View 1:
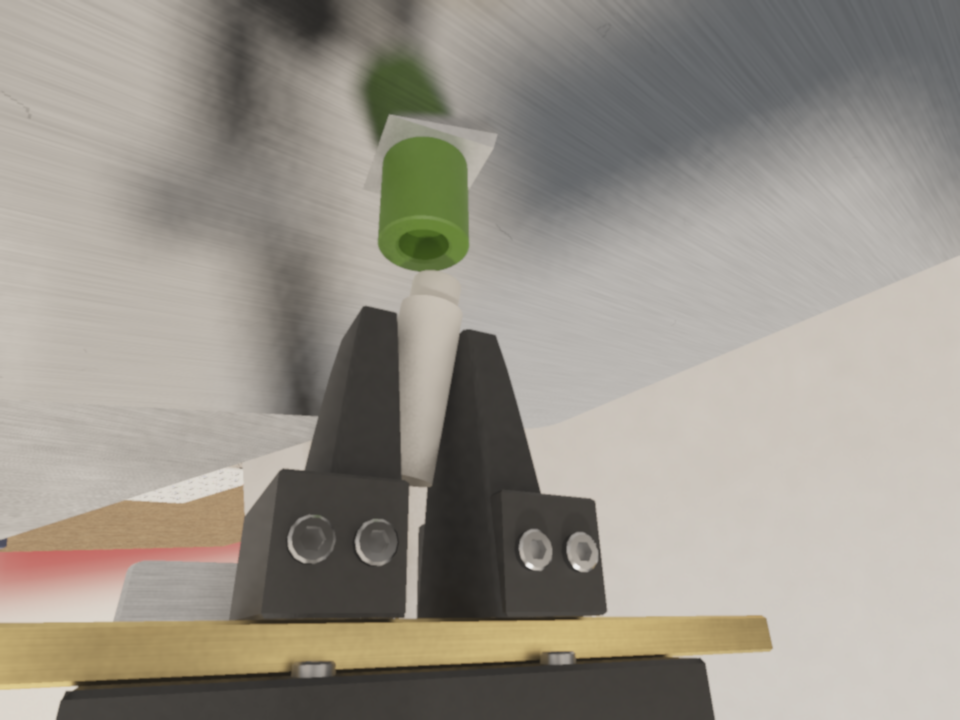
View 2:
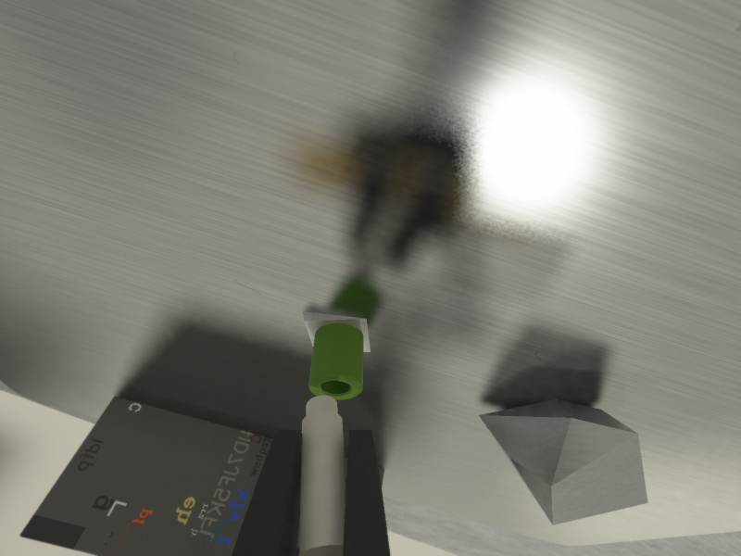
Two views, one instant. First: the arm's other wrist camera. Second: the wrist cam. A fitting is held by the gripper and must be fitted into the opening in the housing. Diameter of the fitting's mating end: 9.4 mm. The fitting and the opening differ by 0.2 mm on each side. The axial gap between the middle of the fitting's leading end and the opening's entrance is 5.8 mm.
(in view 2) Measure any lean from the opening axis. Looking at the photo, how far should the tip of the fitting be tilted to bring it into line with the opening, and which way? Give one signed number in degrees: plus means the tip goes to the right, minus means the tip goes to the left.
6.2°
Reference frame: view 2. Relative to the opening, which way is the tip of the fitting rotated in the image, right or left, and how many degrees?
Left, 6.2 degrees
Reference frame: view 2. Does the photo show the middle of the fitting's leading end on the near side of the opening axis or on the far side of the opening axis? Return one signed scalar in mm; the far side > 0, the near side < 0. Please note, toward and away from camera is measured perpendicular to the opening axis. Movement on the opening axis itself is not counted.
-1
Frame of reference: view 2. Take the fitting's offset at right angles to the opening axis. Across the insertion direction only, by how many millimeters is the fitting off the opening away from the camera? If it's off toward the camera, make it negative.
-1 mm
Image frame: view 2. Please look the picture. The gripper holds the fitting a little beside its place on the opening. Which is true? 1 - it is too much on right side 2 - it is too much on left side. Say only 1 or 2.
2
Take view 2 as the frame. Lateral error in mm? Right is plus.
-4 mm
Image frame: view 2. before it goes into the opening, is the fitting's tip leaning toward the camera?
no
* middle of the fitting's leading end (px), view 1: (437, 282)
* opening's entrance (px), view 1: (423, 247)
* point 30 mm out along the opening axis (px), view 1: (420, 392)
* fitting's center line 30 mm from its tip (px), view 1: (406, 432)
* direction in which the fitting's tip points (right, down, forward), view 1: [0.15, -0.92, 0.36]
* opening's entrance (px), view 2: (335, 388)
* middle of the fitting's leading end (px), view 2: (321, 403)
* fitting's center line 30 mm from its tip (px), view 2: (324, 513)
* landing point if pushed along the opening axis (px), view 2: (323, 386)
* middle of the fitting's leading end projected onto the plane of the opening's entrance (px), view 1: (437, 257)
